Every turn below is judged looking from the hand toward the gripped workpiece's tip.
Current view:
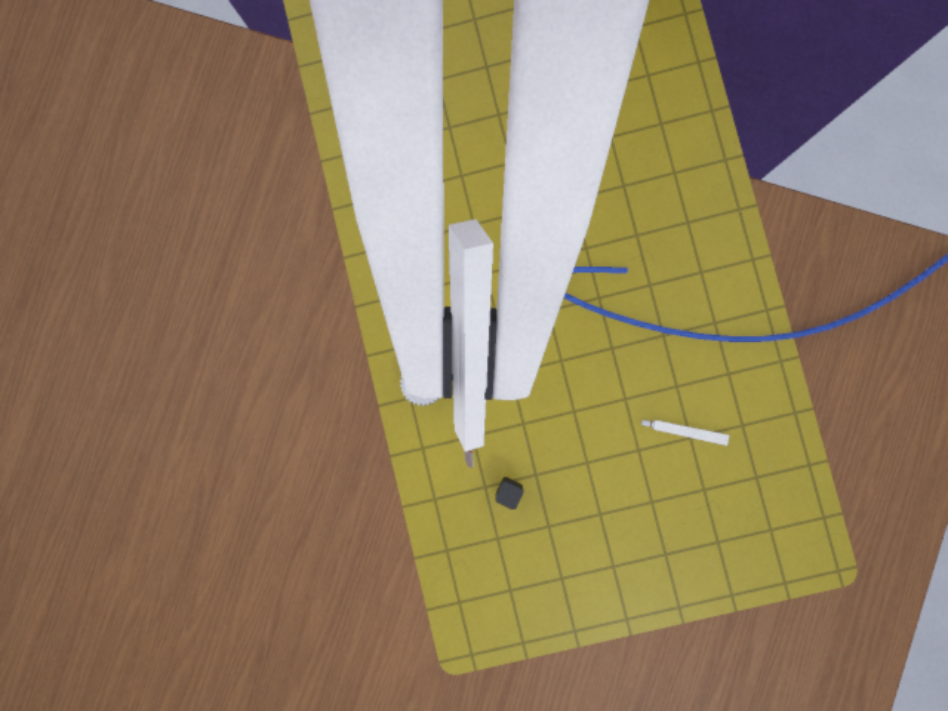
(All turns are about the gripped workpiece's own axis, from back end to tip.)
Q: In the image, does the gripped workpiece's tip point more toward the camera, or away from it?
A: Away
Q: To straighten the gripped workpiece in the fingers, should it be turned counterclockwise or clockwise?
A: Clockwise
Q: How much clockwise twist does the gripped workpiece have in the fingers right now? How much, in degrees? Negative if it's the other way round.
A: -22
